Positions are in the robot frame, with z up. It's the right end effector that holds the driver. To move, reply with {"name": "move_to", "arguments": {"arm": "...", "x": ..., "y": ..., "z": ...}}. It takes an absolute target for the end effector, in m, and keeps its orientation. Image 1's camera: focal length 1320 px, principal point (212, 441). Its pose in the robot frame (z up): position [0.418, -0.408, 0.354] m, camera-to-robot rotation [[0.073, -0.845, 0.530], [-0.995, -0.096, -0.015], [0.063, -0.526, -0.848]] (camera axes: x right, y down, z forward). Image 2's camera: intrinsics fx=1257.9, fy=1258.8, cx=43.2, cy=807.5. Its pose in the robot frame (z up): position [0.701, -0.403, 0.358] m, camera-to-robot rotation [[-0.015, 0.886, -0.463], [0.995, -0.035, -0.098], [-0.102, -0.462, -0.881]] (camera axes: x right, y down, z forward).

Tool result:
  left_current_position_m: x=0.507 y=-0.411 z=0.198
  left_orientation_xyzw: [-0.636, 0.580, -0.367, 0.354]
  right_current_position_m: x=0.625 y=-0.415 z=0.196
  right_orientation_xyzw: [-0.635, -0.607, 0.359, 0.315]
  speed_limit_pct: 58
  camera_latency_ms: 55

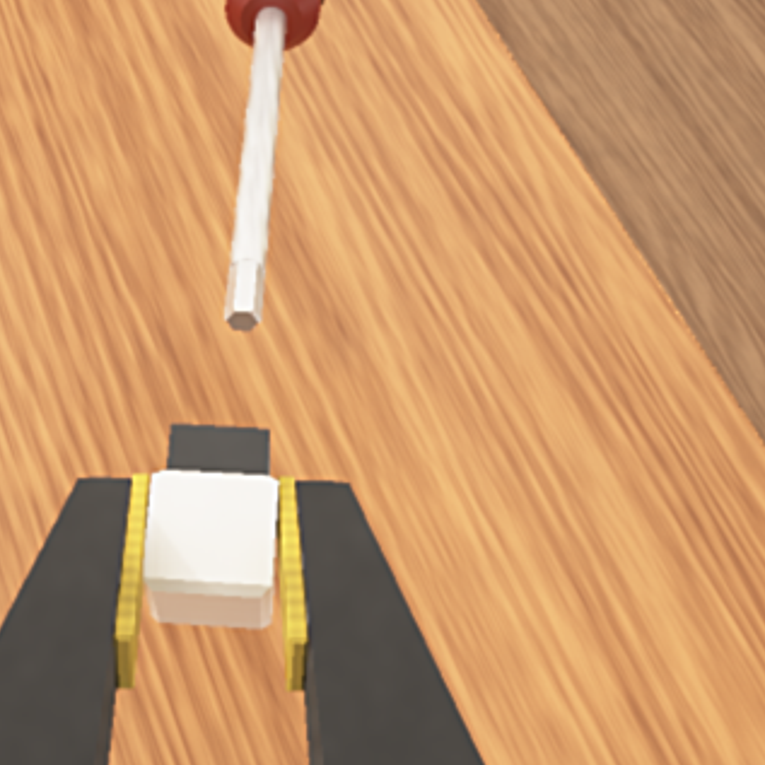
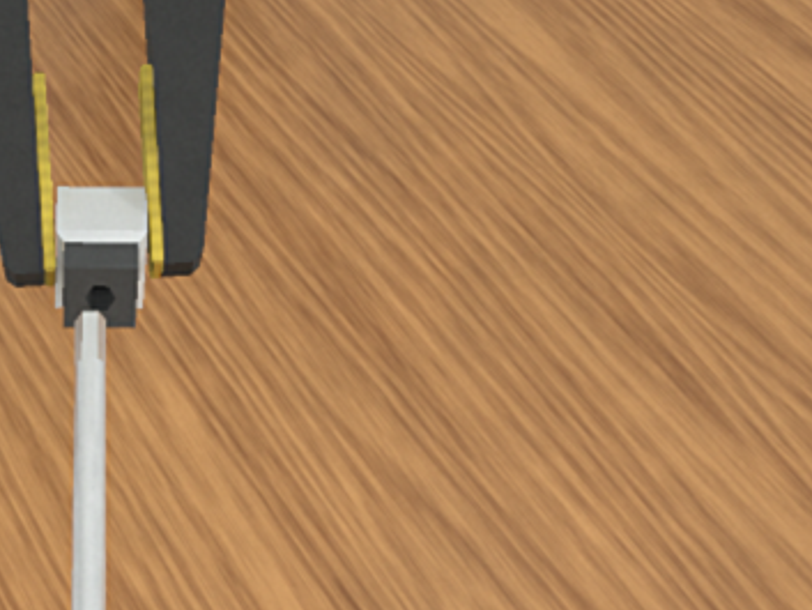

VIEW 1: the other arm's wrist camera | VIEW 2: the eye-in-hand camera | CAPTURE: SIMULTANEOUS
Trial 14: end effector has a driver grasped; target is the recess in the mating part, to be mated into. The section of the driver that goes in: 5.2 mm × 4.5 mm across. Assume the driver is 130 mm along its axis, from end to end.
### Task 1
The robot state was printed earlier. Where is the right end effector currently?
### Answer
x=0.625 y=-0.415 z=0.196
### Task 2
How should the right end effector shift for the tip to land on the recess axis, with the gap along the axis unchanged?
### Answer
{"name": "move_to", "arguments": {"arm": "right", "x": 0.626, "y": -0.414, "z": 0.189}}
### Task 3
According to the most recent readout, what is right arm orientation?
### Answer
[-0.635, -0.607, 0.359, 0.315]
